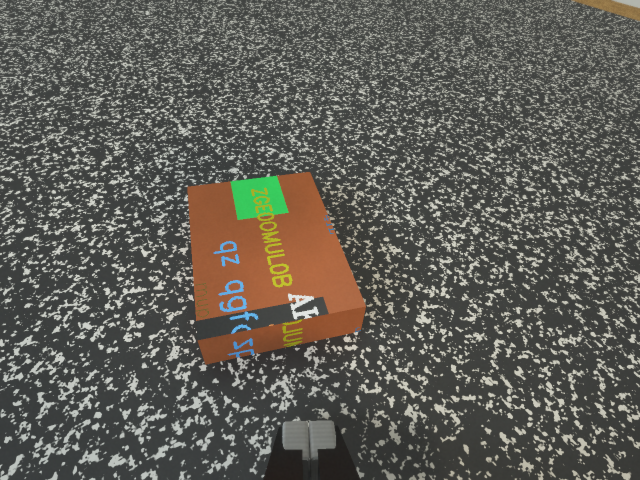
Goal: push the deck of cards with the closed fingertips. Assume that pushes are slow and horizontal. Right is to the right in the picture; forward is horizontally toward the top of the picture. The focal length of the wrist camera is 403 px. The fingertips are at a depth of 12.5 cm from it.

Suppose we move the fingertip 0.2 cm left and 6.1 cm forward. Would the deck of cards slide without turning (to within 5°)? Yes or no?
No

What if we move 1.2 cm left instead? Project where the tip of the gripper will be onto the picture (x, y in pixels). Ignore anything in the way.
(270, 431)

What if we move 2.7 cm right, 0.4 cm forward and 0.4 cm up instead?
(395, 414)

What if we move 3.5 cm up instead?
(311, 381)

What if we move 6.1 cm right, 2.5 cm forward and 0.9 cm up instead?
(489, 349)
